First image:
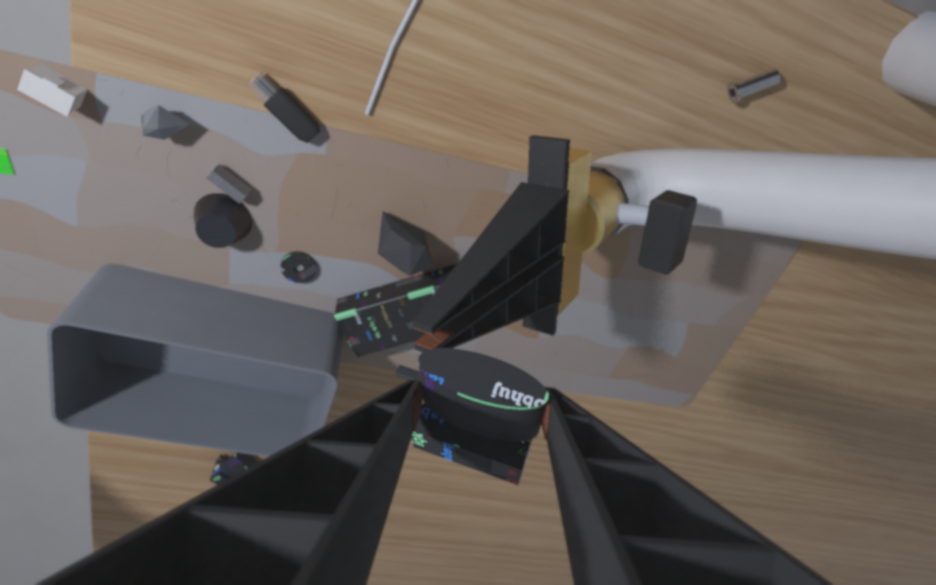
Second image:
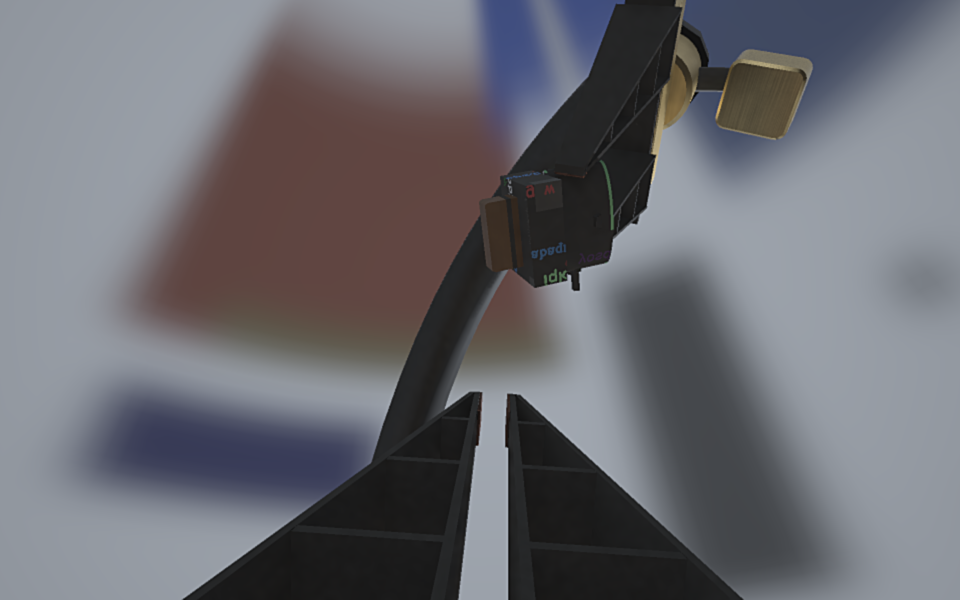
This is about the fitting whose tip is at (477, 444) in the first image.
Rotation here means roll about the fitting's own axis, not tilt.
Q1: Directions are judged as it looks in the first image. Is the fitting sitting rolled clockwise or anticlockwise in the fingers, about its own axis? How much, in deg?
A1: clockwise, 16.6°
